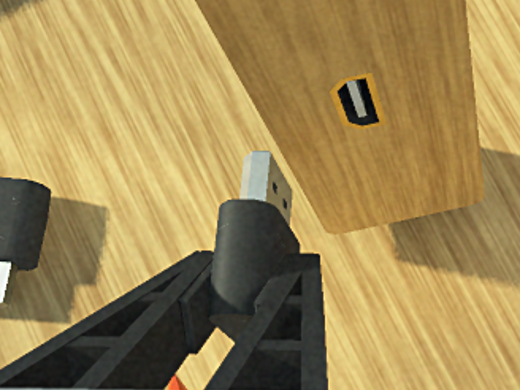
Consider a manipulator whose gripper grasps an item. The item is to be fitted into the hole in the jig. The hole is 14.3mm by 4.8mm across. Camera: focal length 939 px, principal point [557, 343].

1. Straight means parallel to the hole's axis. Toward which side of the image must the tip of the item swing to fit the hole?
Left

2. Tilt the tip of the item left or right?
Left

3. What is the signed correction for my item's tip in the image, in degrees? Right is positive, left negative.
-15°

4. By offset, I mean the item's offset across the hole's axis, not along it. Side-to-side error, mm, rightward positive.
-15.6 mm

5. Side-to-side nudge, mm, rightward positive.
15.6 mm

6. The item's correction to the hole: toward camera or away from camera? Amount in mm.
Toward camera, 2.7 mm.
